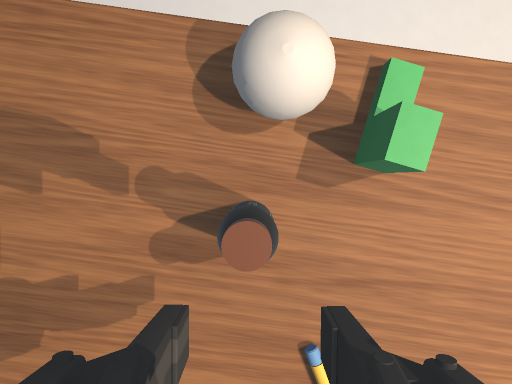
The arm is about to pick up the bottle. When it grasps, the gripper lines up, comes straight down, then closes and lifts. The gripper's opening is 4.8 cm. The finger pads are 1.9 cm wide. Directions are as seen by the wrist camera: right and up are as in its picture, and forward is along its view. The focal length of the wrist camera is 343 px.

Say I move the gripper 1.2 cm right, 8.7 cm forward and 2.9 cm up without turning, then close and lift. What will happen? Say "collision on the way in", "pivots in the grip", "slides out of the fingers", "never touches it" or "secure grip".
collision on the way in
